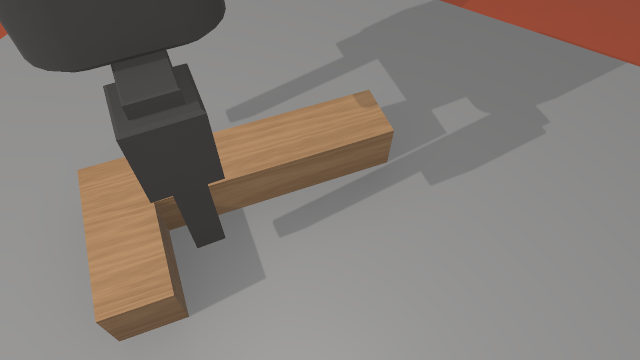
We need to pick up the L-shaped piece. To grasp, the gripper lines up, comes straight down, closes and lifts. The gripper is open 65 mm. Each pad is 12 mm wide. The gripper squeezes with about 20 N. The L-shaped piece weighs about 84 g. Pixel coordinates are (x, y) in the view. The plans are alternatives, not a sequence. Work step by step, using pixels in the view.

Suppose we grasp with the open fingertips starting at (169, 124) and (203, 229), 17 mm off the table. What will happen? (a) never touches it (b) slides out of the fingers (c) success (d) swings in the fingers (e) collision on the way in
Way in: clear.
The fingers overlap it by 9 mm from their tips.
Width at the pads: 29 mm
Once gripped, the pads press on it head-on.
Weight: about 84 g
Center of mass: (221, 187), 16 mm horizontally from the middle of where it's gripped
The pads can hold that.
Answer: c

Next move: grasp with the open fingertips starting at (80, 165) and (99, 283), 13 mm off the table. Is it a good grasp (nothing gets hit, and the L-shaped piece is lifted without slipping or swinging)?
Way in: a finger hits the L-shaped piece at (99, 270).
Answer: No.

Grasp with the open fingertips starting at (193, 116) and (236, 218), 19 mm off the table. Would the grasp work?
Way in: clear.
The fingers overlap it by 6 mm from their tips.
Width at the pads: 29 mm
Once gripped, the pads press on it head-on.
Weight: about 84 g
Center of mass: (221, 187), 8 mm horizontally from the middle of where it's gripped
The pads can hold that.
Answer: Yes

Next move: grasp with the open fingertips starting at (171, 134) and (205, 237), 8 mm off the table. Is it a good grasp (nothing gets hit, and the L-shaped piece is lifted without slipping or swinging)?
Way in: clear.
The fingers overlap it by 18 mm from their tips.
Width at the pads: 29 mm
Once gripped, the pads press on it head-on.
Weight: about 84 g
Center of mass: (221, 187), 17 mm horizontally from the middle of where it's gripped
The pads can hold that.
Answer: Yes.

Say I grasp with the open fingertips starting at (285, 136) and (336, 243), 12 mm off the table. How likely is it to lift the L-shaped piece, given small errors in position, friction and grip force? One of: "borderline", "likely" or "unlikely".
Way in: a finger hits the L-shaped piece at (272, 116).
Answer: unlikely

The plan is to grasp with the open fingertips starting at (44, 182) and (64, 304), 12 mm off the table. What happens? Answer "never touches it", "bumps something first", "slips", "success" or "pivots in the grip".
Way in: clear.
Between the pads: nothing. They close 9 mm to the side of it.
Answer: never touches it
